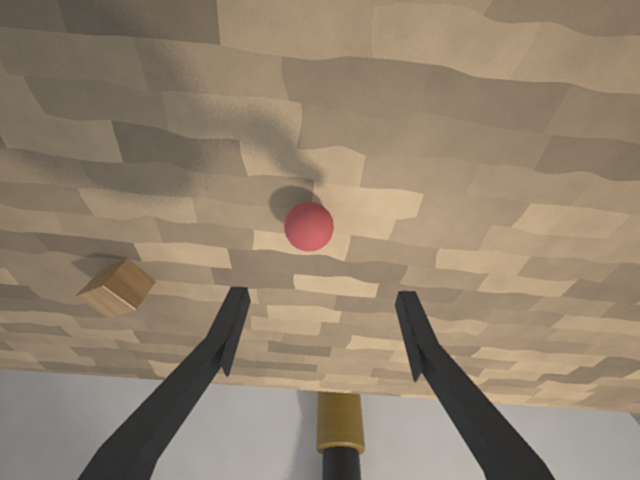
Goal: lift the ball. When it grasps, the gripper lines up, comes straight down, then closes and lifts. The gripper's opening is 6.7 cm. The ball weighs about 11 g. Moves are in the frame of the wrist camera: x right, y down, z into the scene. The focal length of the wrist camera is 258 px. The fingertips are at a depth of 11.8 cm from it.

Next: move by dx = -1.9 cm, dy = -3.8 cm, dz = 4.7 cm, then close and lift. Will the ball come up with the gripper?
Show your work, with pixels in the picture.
Open fingertips: (240, 219) and (344, 221)
Their height above the table: 1.8 cm
Way in: clear.
The fingers overlap it by 1.5 cm from their tips.
Width at the pads: 3.1 cm
Once gripped, the pads press on it about 15° from head-on.
Weight: about 11 g
Center of mass: (309, 226), 0.6 cm horizontally from the middle of where it's gripped
The pads can hold that.
Answer: Yes
